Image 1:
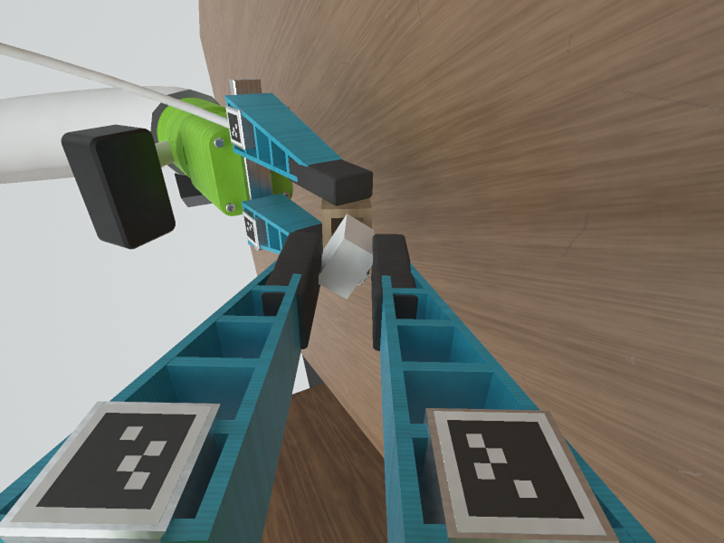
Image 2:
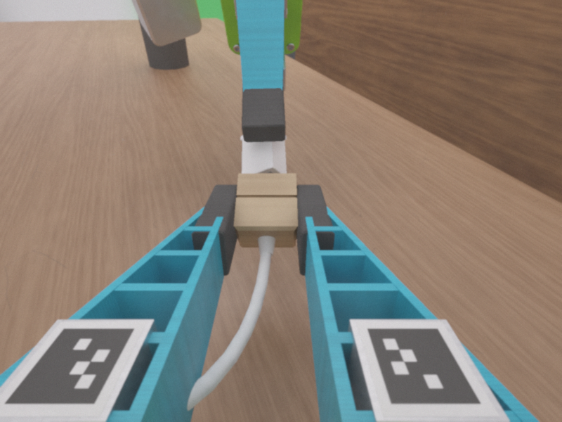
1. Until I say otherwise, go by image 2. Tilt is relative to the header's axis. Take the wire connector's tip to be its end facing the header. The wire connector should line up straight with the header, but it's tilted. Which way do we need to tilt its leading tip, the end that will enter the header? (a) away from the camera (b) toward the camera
b

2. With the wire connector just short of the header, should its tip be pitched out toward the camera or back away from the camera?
Out toward the camera

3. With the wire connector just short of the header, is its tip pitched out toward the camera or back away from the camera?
Back away from the camera

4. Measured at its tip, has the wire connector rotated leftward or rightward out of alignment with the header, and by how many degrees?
Rightward, 3°

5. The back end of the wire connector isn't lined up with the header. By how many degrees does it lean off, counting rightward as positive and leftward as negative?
-3°

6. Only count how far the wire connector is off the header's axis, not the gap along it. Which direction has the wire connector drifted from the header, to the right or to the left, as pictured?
It has drifted to the left.
